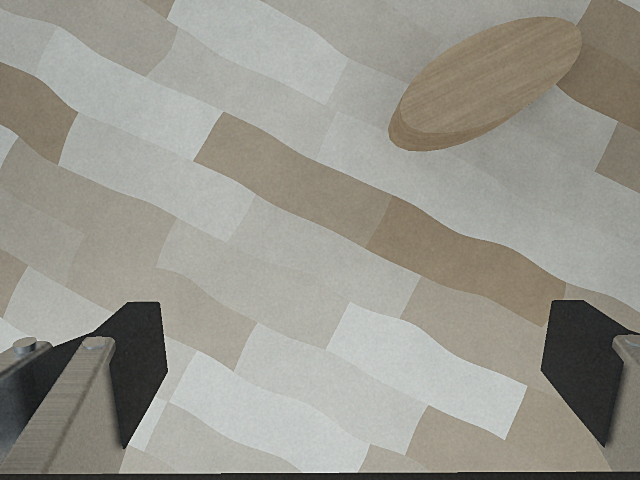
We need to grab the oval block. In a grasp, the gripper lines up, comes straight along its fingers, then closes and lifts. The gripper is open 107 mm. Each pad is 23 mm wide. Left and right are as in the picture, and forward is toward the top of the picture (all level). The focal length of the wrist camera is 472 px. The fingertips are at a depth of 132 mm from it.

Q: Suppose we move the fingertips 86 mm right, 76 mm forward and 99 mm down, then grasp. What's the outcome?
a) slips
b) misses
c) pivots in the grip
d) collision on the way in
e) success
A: d

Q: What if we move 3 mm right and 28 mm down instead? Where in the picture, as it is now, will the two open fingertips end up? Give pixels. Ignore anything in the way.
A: (200, 324) and (515, 323)

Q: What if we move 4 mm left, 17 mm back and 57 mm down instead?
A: (200, 355) and (467, 354)
